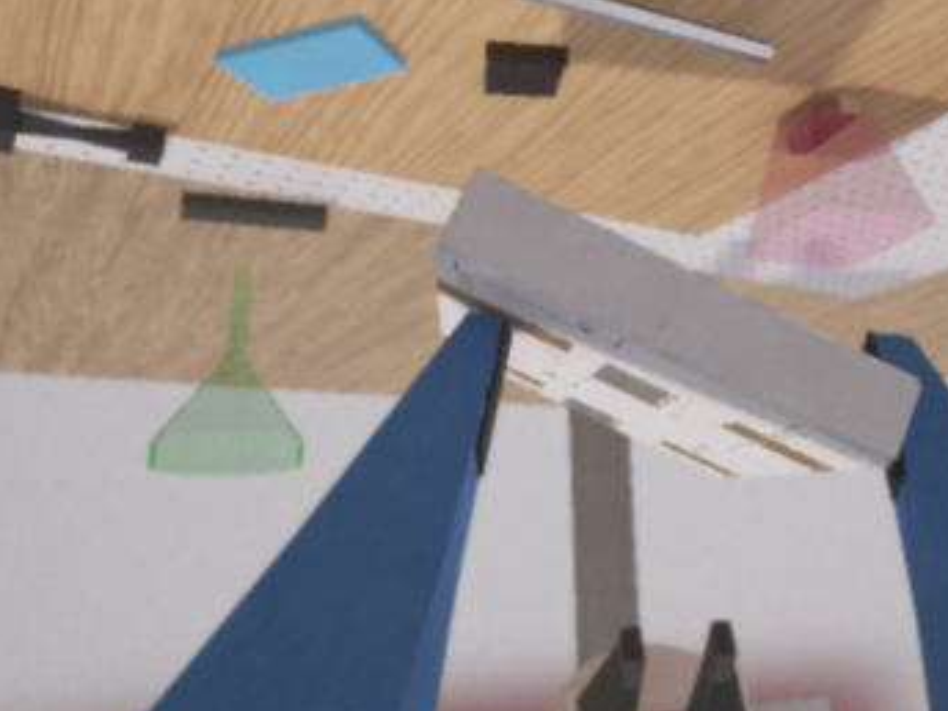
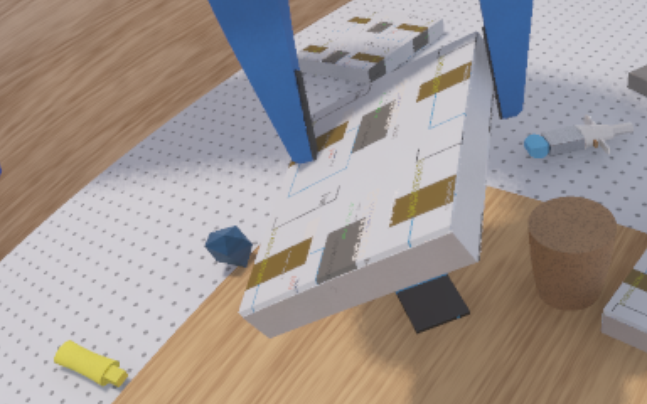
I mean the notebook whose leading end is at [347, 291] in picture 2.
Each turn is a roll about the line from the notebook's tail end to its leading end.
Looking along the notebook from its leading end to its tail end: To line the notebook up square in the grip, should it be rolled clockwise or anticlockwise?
clockwise
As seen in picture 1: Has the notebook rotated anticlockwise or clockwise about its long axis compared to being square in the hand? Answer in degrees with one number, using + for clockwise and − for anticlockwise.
+21
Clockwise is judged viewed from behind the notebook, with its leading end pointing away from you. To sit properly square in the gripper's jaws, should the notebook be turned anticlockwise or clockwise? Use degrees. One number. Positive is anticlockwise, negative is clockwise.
+21
